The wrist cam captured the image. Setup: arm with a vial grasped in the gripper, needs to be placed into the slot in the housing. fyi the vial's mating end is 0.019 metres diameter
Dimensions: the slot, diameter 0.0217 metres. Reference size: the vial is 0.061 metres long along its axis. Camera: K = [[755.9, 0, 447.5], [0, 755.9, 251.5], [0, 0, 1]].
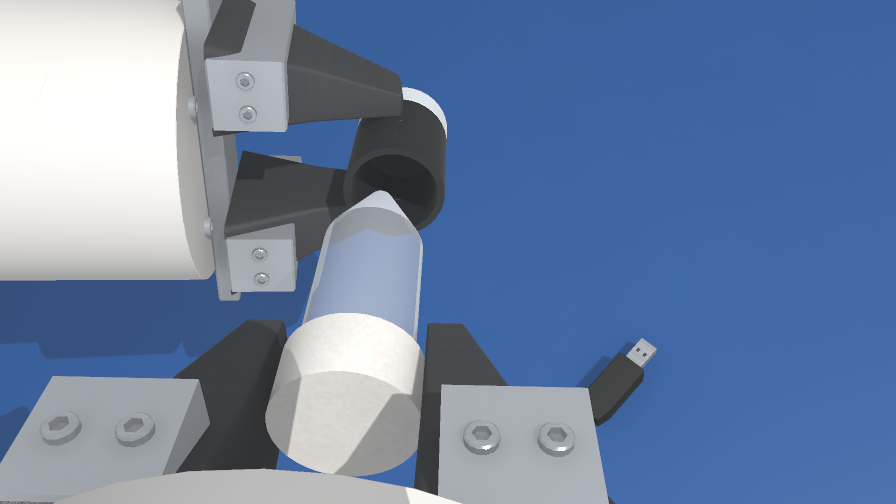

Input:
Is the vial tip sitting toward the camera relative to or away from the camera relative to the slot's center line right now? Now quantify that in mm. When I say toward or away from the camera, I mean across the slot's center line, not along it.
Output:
Toward, 13.1 mm

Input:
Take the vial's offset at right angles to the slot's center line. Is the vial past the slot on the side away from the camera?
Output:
No

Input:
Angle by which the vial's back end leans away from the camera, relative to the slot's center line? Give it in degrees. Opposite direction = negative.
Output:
1

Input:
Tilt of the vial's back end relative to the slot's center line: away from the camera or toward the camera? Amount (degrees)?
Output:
Away, 1°
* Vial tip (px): (381, 200)
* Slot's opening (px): (393, 193)
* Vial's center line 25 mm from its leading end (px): (369, 273)
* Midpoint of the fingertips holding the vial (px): (358, 350)
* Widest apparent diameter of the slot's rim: 88 px
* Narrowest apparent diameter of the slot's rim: 75 px
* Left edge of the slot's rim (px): (350, 186)
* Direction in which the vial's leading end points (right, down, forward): [0.02, -0.59, 0.80]
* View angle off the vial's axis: 33°
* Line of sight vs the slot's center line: 31°
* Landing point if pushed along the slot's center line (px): (390, 144)
